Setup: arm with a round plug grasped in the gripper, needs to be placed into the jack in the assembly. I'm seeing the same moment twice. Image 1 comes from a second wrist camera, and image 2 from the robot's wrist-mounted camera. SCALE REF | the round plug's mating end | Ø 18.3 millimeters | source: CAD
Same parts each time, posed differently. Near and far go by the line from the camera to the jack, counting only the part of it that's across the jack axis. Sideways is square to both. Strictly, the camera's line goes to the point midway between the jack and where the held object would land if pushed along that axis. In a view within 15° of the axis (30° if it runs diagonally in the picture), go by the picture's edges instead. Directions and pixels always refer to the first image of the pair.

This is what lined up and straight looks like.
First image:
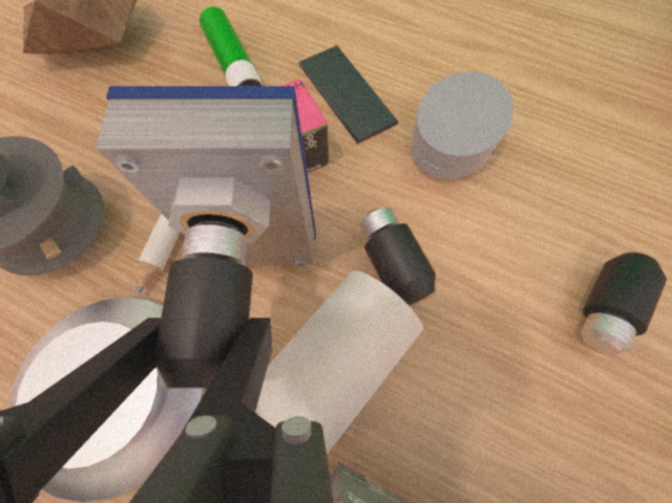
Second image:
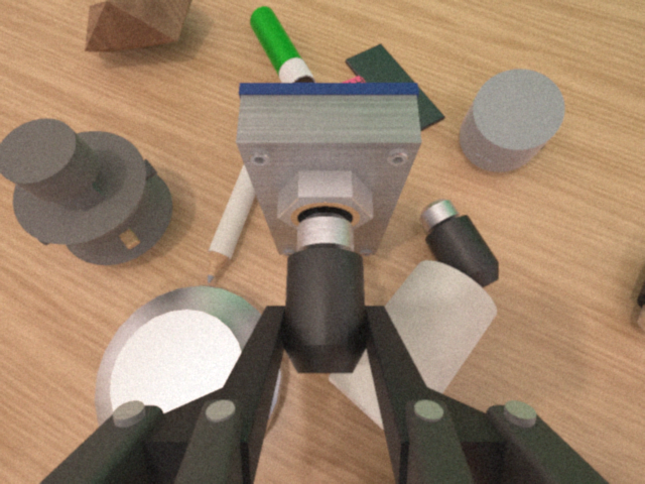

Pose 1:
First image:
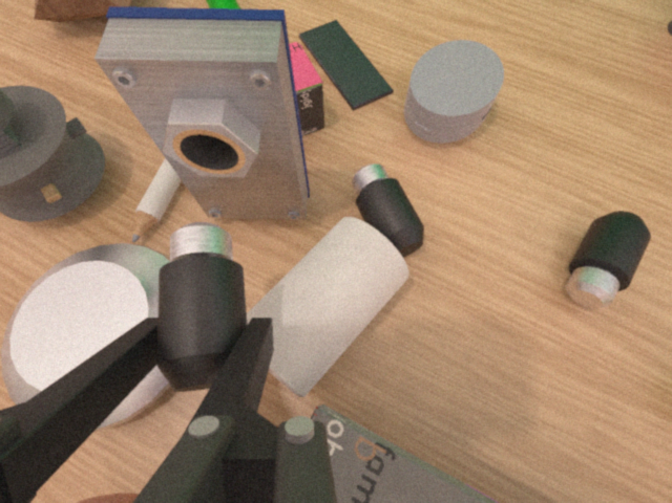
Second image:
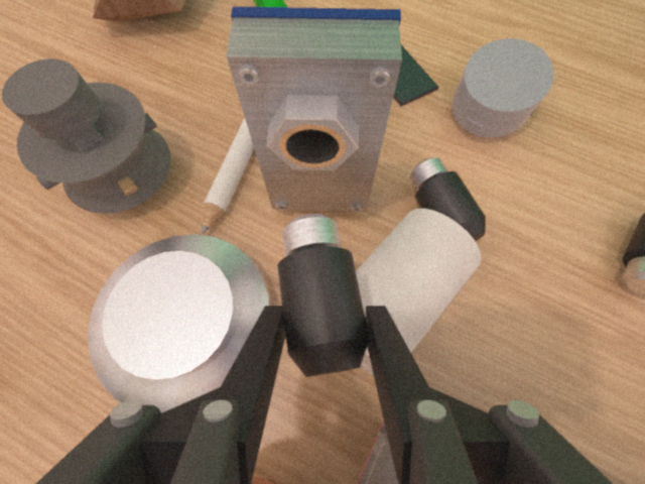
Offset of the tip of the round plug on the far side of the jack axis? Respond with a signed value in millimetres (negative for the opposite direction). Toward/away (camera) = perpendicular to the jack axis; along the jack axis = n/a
5.0
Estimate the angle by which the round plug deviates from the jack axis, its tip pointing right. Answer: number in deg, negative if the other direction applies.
-10
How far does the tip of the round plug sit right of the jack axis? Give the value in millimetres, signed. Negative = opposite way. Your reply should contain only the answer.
1.8
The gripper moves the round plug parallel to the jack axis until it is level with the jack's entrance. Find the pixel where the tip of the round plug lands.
[214, 163]
